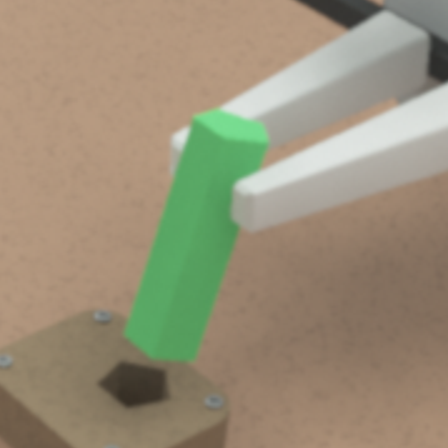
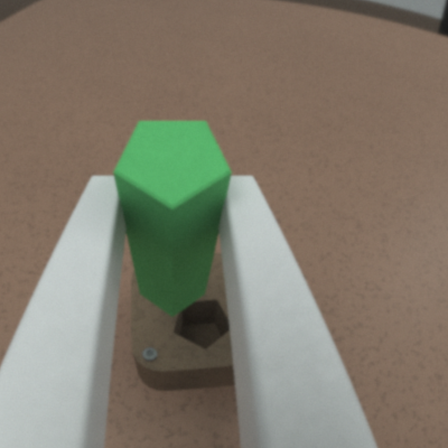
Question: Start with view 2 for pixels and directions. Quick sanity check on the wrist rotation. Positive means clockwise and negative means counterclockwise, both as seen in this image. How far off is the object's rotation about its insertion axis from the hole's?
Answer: 3.9°
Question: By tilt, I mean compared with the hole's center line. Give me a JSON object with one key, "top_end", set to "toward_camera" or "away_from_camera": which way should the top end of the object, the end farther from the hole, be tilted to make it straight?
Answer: {"top_end": "away_from_camera"}
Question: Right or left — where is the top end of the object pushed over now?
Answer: It is pushed over to the right.
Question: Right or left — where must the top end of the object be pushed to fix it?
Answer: It must be pushed to the left.
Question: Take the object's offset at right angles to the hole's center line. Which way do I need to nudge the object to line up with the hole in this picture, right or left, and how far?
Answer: Right, 8.8 mm
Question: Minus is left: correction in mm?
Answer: 8.8 mm
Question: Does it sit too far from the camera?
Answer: Yes.
